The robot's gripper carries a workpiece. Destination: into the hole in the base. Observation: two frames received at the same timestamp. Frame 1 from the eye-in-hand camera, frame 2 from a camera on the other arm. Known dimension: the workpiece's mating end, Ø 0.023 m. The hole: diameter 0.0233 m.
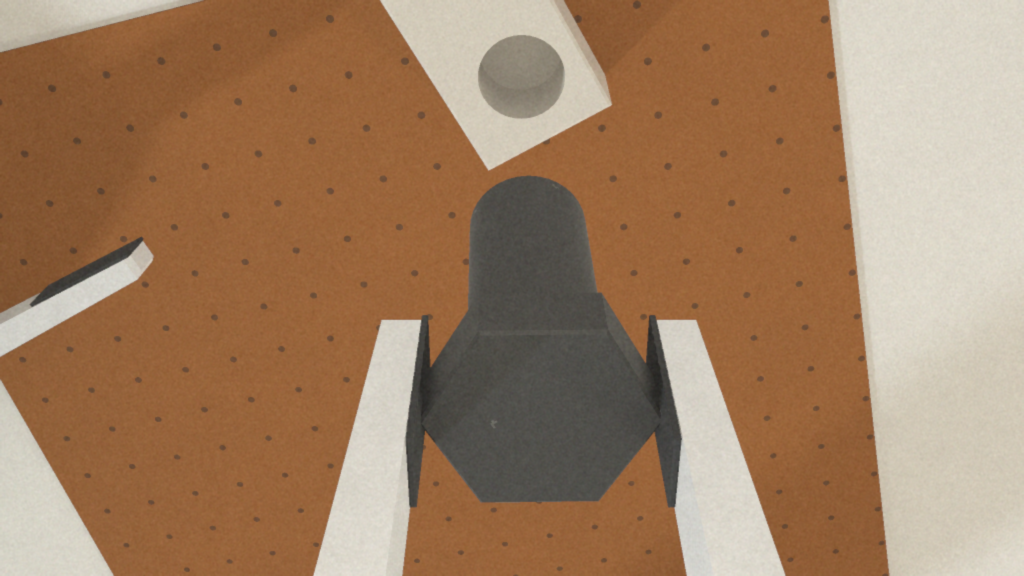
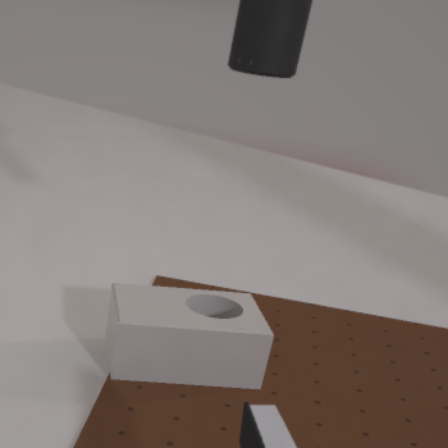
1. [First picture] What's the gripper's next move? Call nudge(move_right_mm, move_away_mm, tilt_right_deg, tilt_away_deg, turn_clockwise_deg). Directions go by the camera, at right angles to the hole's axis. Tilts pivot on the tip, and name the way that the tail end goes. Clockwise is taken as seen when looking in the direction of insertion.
nudge(0.1, 0.0, -1, 0, 0)

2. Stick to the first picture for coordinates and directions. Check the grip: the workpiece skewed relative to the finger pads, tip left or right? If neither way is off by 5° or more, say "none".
none
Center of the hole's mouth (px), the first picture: (521, 77)
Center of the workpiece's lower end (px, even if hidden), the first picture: (527, 225)
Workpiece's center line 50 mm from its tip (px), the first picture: (537, 369)
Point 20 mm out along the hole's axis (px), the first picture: (522, 104)
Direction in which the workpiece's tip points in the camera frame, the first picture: [-0.02, -0.51, 0.86]
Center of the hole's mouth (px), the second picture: (214, 306)
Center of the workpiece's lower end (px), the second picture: (260, 72)
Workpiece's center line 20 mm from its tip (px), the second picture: (274, 7)
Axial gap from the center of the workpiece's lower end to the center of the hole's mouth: 86.9 mm
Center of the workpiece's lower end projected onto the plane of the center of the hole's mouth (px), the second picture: (214, 306)
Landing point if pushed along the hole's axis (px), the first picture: (521, 77)
